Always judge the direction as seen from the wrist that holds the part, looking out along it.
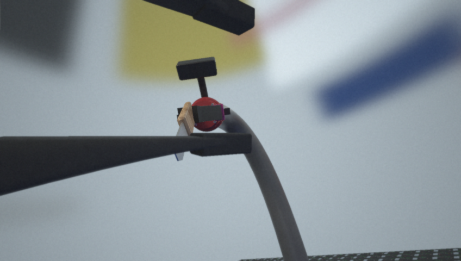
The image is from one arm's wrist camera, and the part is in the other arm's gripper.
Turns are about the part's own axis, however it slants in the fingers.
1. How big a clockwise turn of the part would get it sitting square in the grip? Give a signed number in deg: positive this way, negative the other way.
-8

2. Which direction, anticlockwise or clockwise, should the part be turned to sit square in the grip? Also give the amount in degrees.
anticlockwise, 8 degrees
